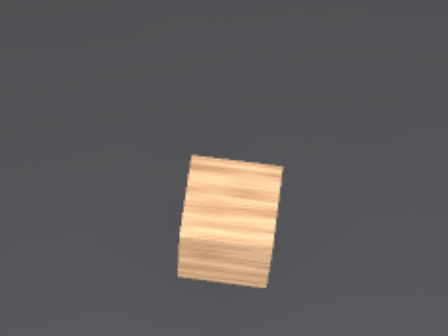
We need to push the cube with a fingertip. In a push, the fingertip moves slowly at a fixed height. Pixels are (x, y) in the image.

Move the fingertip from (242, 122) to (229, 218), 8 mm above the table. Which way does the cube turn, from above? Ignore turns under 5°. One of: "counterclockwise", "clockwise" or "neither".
neither

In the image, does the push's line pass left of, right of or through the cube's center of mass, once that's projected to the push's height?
Through it

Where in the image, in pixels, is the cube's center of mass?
(229, 222)
